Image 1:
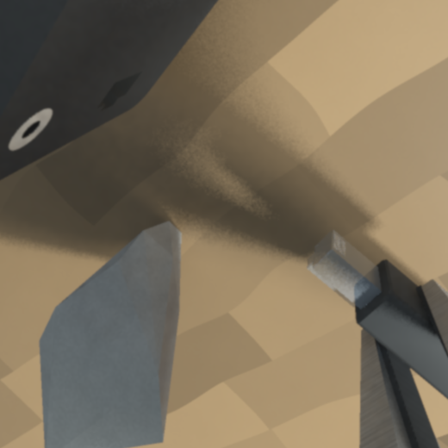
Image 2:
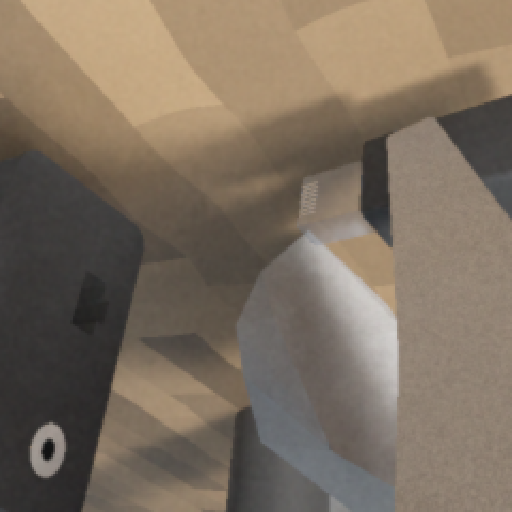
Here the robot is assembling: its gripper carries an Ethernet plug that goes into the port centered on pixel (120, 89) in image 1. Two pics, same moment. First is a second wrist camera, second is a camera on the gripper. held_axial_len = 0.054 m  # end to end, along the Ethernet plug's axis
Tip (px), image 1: [322, 248]
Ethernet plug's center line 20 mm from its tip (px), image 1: [386, 301]
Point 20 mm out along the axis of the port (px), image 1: [192, 155]
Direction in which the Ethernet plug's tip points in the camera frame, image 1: [-0.76, -0.64, -0.07]
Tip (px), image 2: [308, 211]
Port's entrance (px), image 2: [89, 302]
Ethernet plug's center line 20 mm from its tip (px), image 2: [400, 186]
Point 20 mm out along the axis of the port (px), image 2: [156, 290]
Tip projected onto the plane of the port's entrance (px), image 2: [103, 258]
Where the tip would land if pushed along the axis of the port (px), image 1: [142, 80]
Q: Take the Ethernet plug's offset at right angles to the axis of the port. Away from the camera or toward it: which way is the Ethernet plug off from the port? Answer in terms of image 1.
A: away
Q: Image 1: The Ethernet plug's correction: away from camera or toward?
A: Toward the camera.
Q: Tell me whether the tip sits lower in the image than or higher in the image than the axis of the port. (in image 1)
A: Higher
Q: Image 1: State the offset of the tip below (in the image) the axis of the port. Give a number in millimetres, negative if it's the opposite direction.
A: -5
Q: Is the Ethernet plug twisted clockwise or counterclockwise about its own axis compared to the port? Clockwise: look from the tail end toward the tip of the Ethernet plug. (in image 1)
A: Clockwise
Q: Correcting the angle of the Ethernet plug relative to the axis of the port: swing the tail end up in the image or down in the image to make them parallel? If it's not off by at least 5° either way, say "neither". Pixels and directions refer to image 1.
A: neither
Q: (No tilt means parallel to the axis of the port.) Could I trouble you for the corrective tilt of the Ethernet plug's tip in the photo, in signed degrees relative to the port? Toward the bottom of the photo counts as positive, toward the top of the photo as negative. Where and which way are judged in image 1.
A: -3°
